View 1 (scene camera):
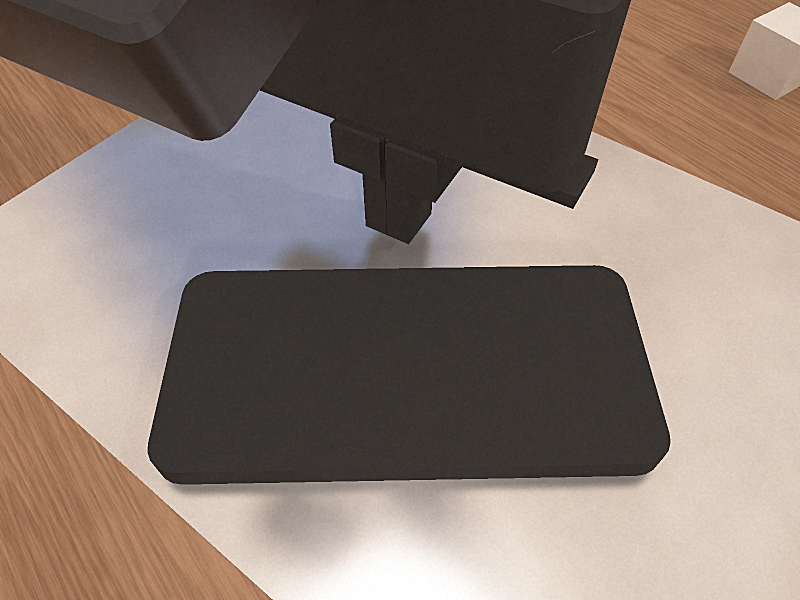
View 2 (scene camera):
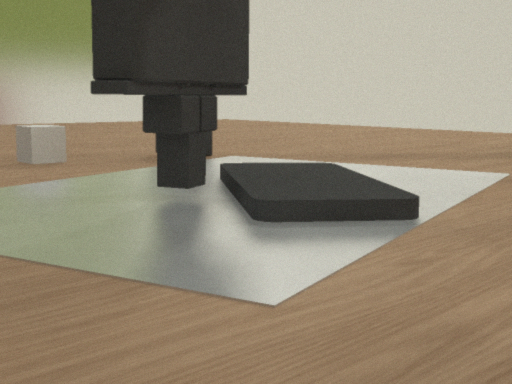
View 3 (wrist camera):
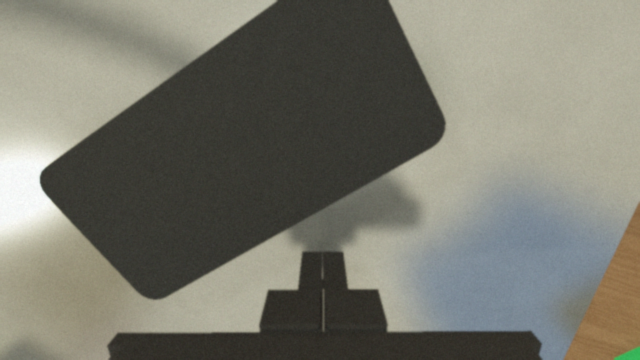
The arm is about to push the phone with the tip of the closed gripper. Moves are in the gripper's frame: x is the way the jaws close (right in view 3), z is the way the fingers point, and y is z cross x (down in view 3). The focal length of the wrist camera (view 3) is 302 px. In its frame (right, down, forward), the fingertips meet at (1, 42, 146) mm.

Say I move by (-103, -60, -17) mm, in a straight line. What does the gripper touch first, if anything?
The phone

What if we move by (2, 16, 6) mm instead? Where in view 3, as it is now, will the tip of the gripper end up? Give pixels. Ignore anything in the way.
(327, 288)

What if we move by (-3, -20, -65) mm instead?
(312, 349)
